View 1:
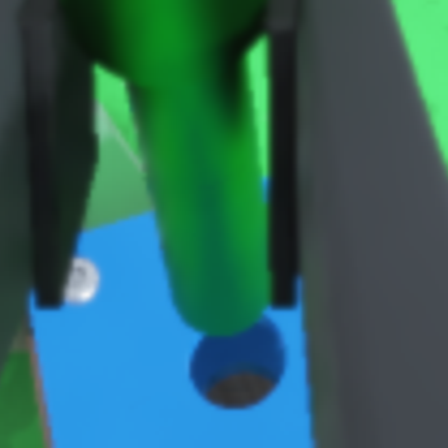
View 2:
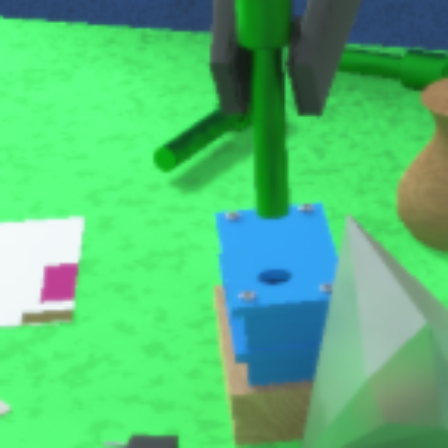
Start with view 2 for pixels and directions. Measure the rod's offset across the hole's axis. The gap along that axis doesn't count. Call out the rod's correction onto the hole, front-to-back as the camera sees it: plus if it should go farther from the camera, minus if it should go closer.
-0.9 mm

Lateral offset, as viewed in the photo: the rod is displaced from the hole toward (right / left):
Right
